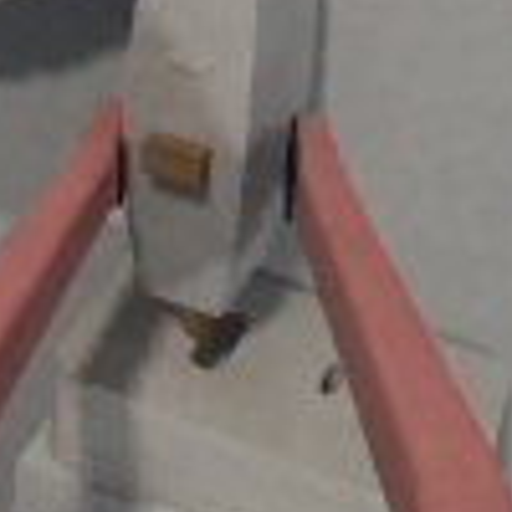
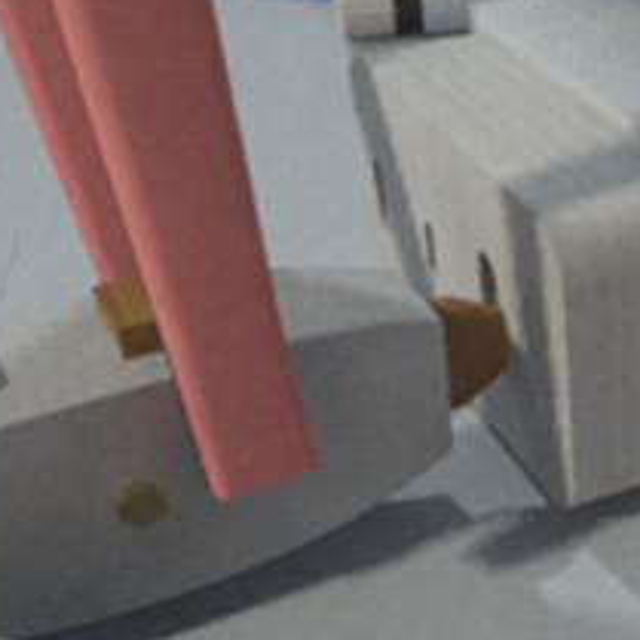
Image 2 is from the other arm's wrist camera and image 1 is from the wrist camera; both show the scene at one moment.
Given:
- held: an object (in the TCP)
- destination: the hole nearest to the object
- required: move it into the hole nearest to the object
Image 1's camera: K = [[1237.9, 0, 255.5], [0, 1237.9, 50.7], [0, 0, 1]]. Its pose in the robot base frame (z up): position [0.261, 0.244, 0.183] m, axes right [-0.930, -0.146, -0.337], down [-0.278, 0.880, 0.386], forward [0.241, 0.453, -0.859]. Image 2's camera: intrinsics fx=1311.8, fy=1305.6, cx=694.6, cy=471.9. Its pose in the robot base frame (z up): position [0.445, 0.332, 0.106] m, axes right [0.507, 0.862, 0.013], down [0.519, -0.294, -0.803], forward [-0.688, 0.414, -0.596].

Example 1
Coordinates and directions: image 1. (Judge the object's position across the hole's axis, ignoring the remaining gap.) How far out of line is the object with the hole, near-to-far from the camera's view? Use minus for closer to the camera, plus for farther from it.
+2.6 mm

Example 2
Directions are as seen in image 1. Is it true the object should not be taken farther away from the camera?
Yes

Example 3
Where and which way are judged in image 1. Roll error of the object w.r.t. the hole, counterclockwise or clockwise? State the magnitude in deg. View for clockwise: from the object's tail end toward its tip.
2.6° clockwise

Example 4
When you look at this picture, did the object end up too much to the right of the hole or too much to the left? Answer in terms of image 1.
left

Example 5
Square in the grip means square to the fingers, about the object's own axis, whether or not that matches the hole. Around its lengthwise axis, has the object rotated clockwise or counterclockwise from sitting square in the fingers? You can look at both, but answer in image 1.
Clockwise

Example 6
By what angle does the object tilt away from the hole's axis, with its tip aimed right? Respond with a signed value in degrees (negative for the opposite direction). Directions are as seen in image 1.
3.3
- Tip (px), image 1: [201, 323]
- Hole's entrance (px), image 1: [220, 337]
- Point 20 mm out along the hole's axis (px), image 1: [236, 243]
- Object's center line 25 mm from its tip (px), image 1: [212, 203]
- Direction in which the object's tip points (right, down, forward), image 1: [-0.09, 0.89, 0.45]
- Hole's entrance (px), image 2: [489, 313]
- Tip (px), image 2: [502, 338]
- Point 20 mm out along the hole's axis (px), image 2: [338, 352]
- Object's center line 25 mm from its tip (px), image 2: [312, 394]
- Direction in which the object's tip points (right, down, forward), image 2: [0.83, -0.31, 0.46]
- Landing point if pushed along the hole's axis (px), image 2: [503, 337]
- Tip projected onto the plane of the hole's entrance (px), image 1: [201, 324]
